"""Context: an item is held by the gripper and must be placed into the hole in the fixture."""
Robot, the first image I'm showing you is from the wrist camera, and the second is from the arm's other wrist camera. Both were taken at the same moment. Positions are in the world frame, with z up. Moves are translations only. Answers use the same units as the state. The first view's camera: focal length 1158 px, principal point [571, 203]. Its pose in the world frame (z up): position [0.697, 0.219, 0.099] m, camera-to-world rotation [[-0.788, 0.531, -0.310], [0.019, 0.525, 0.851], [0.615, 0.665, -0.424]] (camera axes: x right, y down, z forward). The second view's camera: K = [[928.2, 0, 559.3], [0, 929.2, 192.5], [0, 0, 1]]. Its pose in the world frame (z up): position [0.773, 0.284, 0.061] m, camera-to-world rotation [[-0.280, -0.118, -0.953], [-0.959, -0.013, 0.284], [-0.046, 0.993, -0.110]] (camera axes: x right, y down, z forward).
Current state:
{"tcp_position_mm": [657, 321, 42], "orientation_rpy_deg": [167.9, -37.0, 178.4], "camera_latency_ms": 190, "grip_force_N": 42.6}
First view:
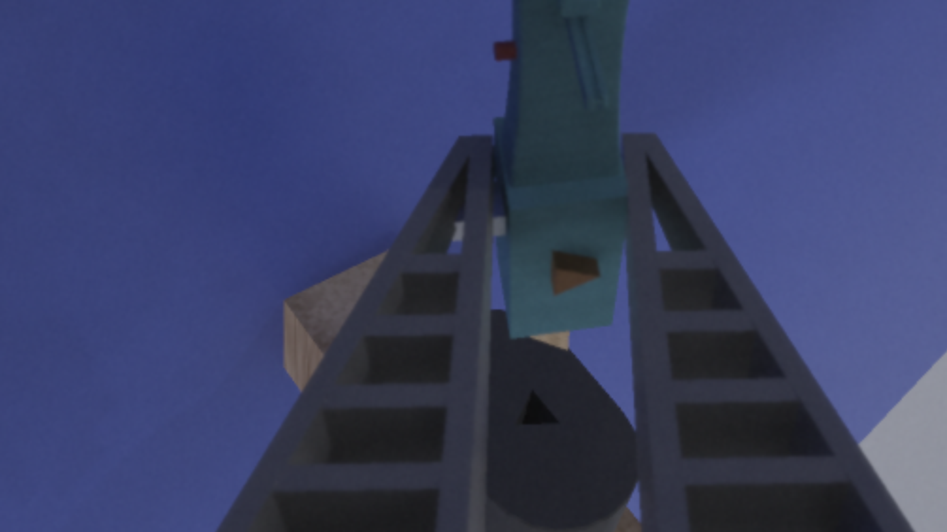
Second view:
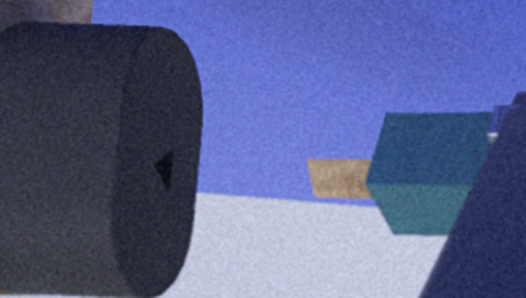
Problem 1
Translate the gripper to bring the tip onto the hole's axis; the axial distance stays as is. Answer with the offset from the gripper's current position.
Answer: [-2, 0, 0]
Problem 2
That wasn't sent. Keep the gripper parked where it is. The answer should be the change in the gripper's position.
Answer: [0, 0, 0]
